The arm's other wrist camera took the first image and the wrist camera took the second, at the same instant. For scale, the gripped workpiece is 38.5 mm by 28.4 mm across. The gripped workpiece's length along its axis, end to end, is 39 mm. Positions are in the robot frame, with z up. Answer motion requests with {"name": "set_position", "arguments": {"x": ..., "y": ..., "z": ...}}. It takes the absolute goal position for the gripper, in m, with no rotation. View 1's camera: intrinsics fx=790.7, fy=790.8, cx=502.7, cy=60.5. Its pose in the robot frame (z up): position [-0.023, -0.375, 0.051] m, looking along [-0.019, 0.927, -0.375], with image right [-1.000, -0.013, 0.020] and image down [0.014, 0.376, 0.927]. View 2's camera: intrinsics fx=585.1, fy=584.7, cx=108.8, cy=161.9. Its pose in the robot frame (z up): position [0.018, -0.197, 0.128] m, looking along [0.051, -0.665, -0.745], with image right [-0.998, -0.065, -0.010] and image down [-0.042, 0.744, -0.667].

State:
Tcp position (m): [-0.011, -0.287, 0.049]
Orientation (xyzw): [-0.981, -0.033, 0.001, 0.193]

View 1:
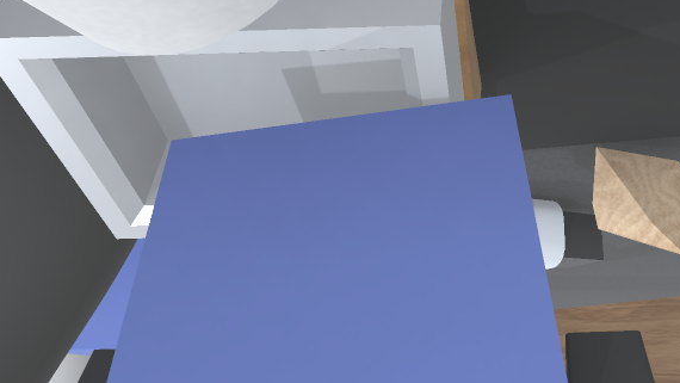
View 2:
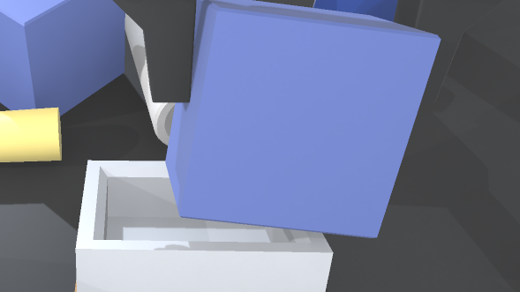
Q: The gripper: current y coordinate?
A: -0.287 m
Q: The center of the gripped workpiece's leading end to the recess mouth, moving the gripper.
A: {"name": "set_position", "arguments": {"x": 0.003, "y": -0.290, "z": 0.044}}
